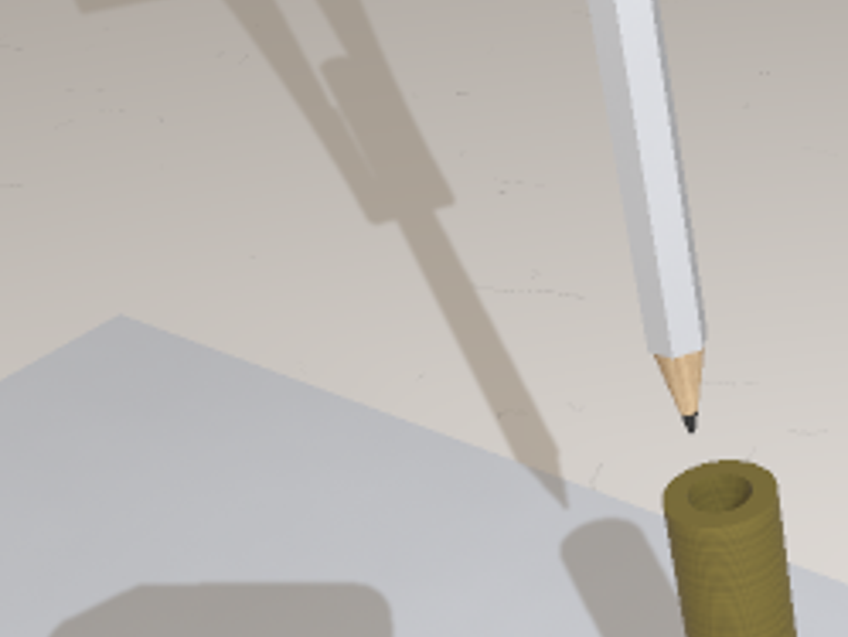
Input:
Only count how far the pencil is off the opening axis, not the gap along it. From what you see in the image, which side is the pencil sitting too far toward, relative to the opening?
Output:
The left
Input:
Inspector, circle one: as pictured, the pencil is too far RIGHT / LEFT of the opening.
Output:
Left
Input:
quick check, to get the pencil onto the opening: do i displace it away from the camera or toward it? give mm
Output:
away from the camera, 1.6 mm
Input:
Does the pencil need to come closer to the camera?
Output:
No.
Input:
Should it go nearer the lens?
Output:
No
